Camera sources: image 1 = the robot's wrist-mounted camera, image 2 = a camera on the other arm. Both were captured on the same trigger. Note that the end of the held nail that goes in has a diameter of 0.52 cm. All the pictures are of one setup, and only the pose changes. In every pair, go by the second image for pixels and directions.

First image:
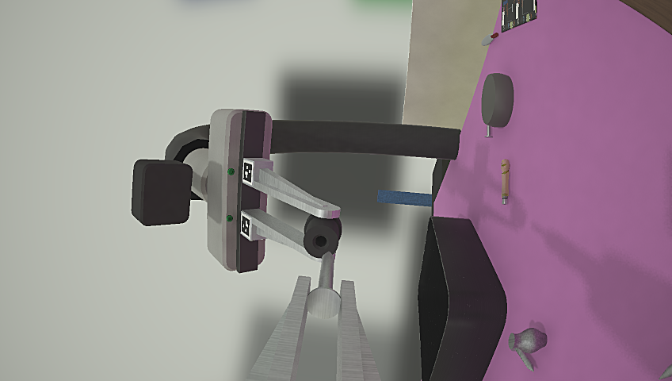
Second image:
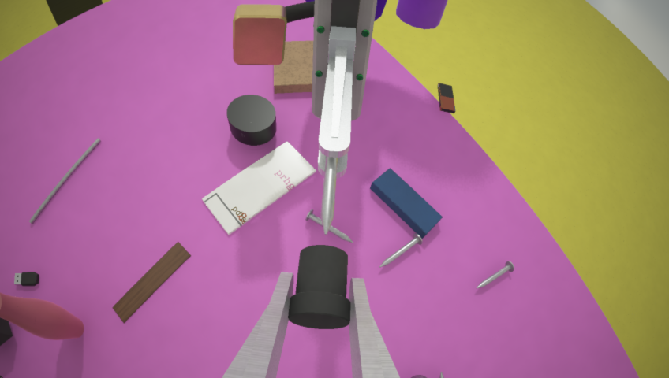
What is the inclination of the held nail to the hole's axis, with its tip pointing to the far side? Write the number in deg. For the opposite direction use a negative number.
0
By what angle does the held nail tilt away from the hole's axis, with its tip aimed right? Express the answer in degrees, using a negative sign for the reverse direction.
0
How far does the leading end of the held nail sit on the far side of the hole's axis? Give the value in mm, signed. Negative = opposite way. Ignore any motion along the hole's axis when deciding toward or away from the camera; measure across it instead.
+4.2
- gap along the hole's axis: 11.2 mm

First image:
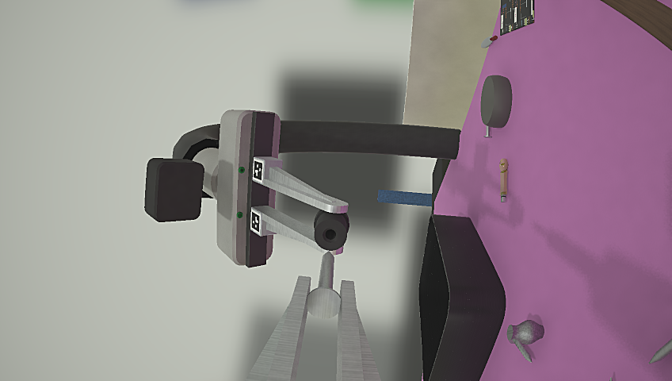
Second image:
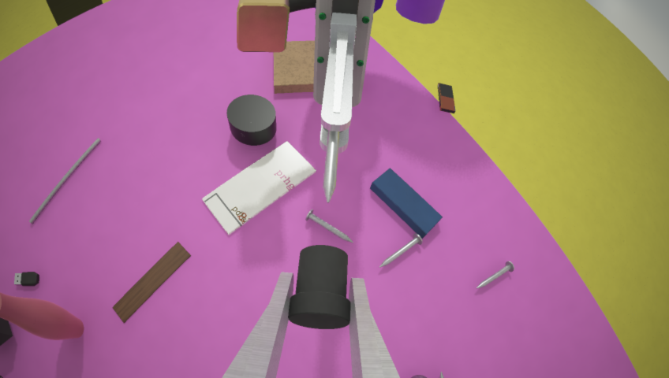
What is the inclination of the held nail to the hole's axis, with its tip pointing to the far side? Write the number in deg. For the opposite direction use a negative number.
0
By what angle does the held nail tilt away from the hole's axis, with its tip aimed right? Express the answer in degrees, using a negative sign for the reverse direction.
0
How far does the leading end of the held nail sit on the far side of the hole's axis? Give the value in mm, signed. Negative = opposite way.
0.0
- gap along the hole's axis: 23.0 mm

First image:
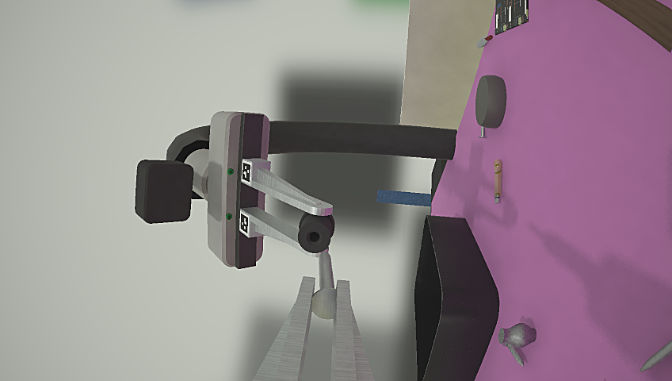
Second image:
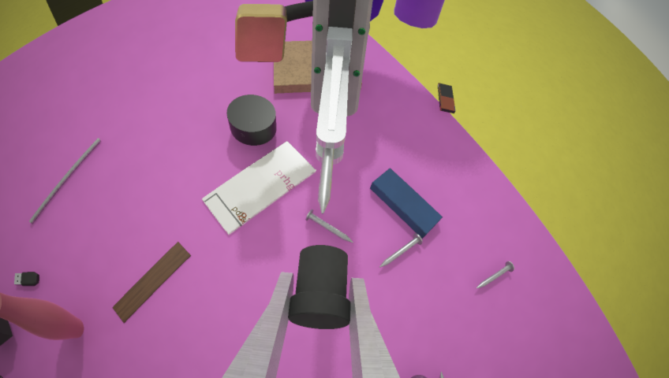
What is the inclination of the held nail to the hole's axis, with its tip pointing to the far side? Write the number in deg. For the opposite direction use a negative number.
-5
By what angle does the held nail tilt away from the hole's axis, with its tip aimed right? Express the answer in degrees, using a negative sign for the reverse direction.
0
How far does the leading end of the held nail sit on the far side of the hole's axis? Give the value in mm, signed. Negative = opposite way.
+6.0
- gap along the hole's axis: 21.7 mm

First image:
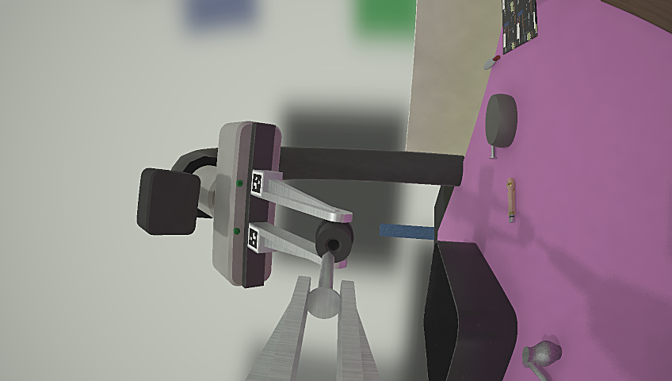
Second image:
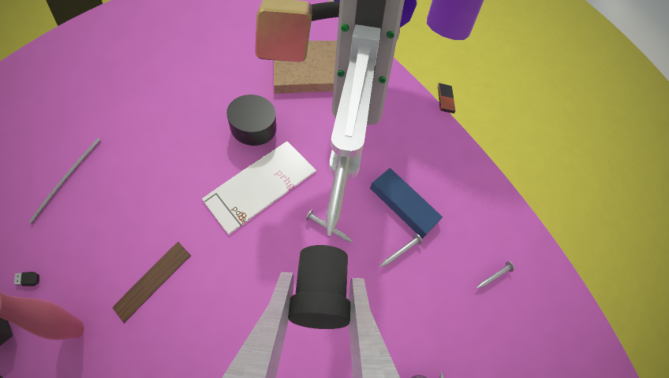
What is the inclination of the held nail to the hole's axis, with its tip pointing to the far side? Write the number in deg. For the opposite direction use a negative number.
-1
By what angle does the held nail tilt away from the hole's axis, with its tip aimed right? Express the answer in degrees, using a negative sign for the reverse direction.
-6
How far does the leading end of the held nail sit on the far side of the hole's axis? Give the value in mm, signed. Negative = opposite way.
-1.7
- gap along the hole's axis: 7.1 mm

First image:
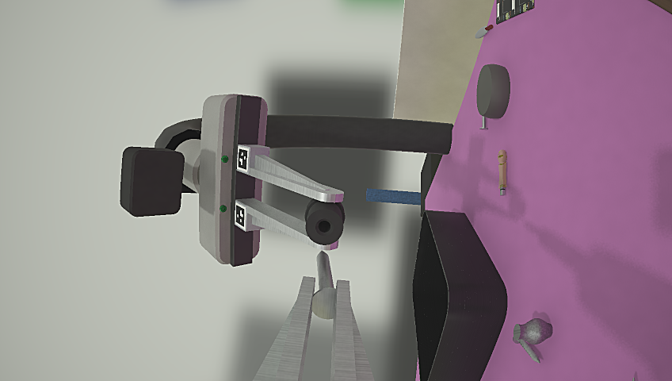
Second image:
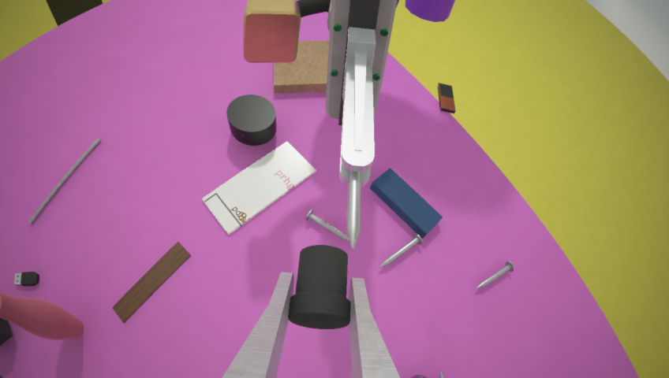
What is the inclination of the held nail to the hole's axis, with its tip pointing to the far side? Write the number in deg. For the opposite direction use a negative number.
-4
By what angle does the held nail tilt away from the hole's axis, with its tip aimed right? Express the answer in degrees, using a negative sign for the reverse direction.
0
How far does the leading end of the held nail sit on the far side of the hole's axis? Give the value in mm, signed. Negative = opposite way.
+0.3
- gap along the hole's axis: 3.5 mm
